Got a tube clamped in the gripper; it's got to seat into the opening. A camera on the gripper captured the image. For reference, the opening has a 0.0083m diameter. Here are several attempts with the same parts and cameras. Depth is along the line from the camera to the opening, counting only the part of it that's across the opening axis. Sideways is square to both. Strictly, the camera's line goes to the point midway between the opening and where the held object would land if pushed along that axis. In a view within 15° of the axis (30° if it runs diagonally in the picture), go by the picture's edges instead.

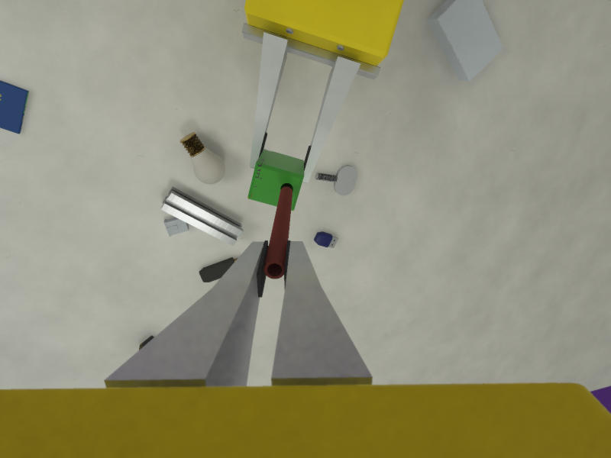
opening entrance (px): x=286, y=189
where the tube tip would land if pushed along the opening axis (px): x=286, y=189
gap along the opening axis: 7 mm

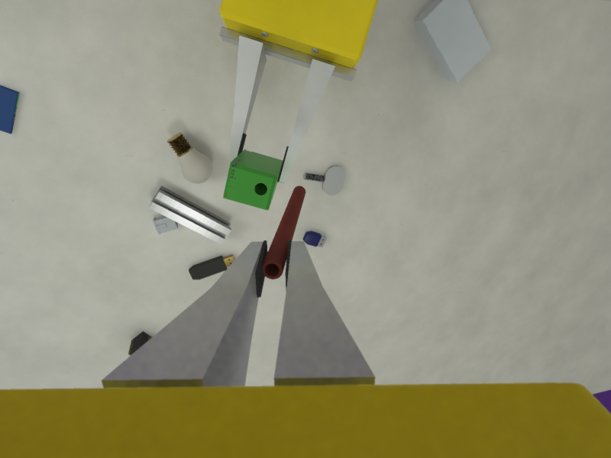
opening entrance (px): x=260, y=189
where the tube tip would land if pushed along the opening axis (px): x=300, y=186
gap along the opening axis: 12 mm

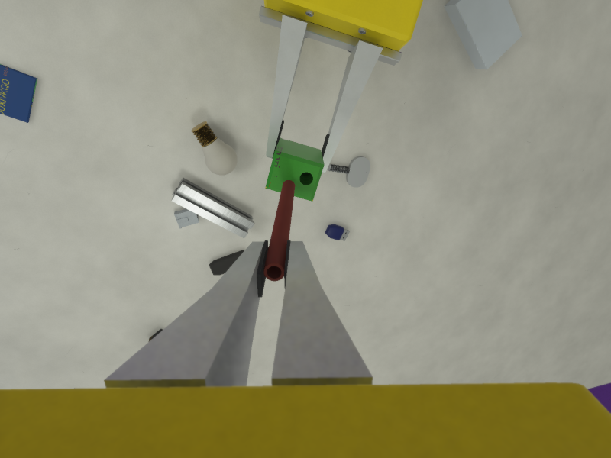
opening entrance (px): x=306, y=178
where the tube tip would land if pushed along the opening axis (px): x=288, y=184
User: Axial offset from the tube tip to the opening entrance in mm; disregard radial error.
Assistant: Can't tell exactly from nearly end-on: about 0 to 22 mm. A look from the side would settle it.

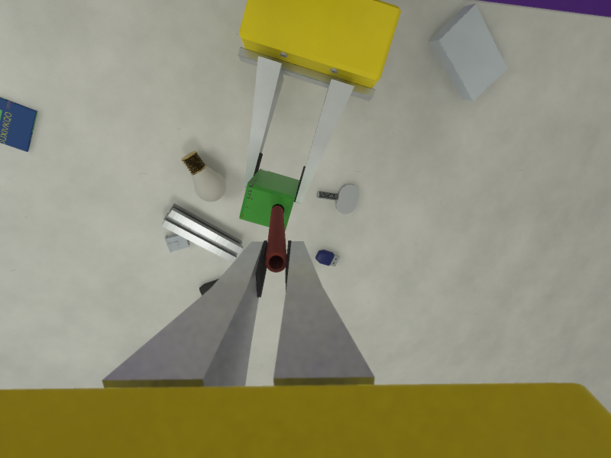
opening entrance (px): x=277, y=210
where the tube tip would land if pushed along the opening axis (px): x=277, y=210
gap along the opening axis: 3 mm

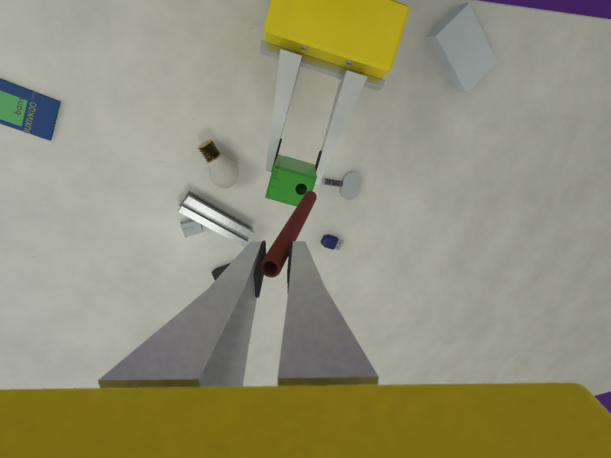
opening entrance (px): x=301, y=189
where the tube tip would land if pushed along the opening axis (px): x=309, y=185
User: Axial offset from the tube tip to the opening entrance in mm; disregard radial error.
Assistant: Can't tell exactly from nearly end-on: about 26 to 52 mm. A look from the side would settle it.

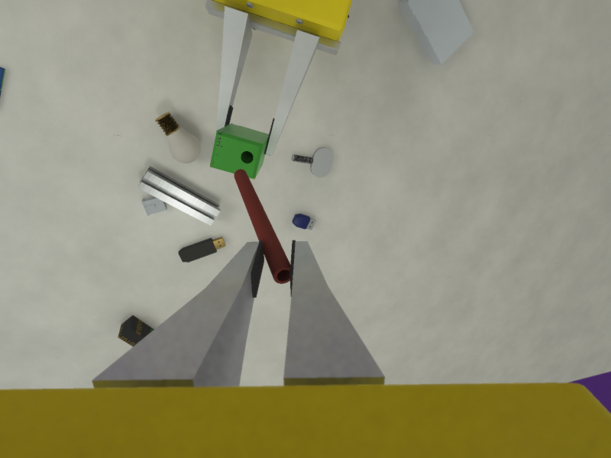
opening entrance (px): x=247, y=157
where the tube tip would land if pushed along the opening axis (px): x=247, y=165
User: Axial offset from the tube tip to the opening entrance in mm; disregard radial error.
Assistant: Can't tell exactly from nearly end-on: about 25 to 49 mm. A look from the side would settle it.

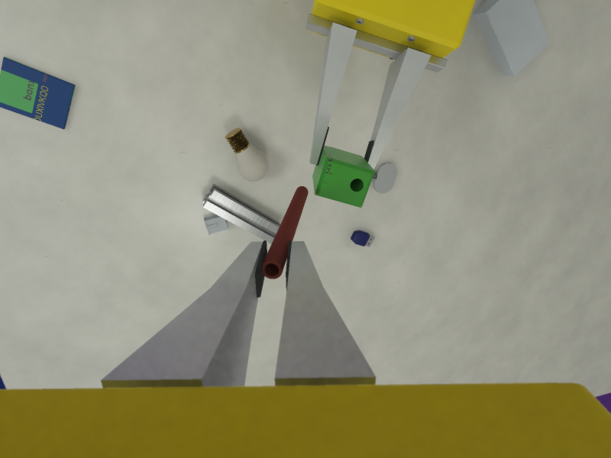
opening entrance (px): x=356, y=185
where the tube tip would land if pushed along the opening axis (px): x=302, y=191
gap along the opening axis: 1 mm
